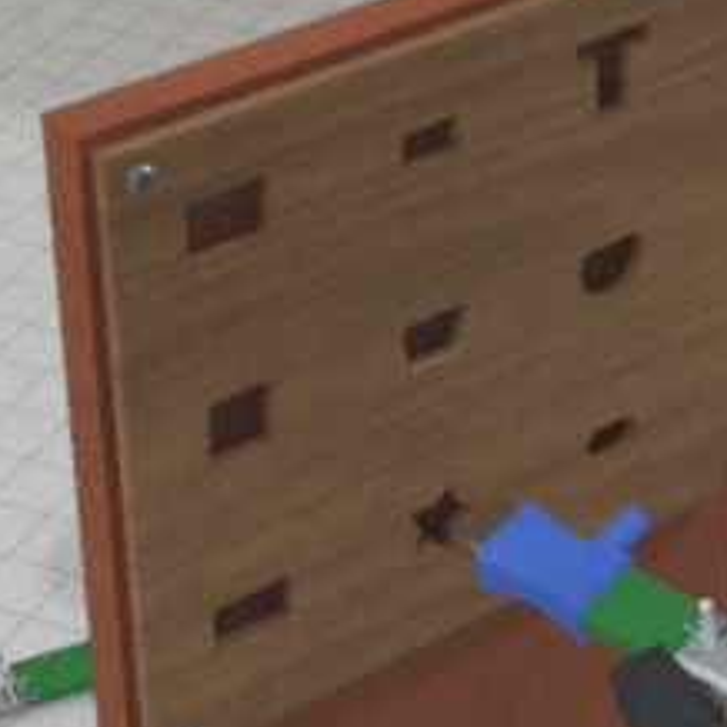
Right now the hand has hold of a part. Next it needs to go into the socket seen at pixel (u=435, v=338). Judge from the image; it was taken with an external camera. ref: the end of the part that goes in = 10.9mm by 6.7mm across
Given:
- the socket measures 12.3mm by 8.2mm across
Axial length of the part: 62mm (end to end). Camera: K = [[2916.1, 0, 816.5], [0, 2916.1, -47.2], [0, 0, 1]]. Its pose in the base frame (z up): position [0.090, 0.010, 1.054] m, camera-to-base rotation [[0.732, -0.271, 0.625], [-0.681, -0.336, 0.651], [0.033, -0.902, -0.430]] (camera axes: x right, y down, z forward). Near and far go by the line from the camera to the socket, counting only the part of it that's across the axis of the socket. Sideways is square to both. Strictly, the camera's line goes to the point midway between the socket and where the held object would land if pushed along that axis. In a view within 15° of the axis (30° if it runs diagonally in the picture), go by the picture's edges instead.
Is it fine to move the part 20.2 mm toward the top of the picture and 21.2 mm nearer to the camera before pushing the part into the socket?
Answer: Not yet. Tilt the part's rear end 7° toward the bottom of the picture and 7° nearer to the camera, pivoting on its tip. Twist it 11° clockwise, as seen from its rear end. Then make that move, and push it straight in.
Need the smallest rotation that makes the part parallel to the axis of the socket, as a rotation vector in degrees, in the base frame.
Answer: [-1, 0, -10]
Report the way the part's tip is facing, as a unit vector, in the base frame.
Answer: [-0.17, 0.98, 0.01]
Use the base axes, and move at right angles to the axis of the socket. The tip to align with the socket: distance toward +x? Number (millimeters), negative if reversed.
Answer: 1.8
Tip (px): (477, 528)
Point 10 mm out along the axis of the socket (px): (473, 365)
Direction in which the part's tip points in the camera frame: [-0.80, -0.29, 0.53]
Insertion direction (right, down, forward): [-0.68, -0.34, 0.65]
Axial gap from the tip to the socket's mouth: 12.8 mm
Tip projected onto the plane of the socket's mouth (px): (431, 492)
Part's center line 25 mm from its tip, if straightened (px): (574, 603)
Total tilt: 10°
